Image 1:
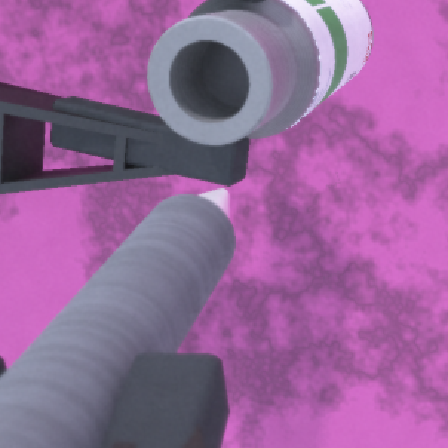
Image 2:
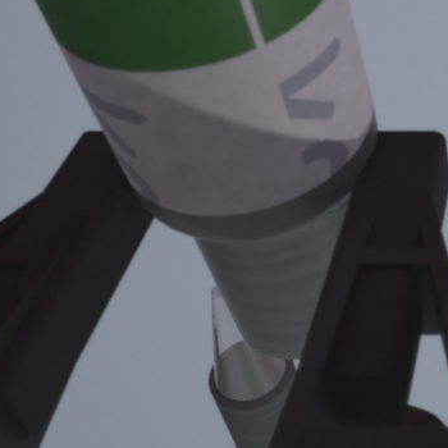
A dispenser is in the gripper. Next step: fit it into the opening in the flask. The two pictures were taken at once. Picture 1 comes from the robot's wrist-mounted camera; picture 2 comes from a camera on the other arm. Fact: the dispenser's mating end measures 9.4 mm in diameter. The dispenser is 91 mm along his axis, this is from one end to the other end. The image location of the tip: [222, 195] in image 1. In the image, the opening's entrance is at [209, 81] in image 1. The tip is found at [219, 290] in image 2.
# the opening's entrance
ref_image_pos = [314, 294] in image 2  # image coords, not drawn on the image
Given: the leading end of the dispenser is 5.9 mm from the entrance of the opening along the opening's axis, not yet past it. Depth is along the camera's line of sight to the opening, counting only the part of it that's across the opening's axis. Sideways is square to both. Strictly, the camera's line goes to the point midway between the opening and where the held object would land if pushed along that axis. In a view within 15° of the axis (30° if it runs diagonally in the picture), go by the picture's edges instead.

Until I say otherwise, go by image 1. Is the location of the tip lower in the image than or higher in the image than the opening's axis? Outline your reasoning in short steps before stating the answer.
Tip at [222, 195], opening at [209, 81]
Gap along the axis ≈ 5.9 mm
Pushed straight in, it lands at [231, 187]
Its miss has a component of 105.5 px down in the image
Scale that way ≈ 7.09 px/mm
Offset = 105.5 / 7.09 = 14.9 mm
=> lower
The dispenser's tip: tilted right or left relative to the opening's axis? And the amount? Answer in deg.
1° left
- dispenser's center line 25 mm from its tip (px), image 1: [181, 250]
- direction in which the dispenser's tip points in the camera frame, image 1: [0.01, -0.41, 0.91]
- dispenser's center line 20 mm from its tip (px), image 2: [251, 372]
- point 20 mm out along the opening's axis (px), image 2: [348, 386]
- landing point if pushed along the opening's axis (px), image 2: [204, 261]
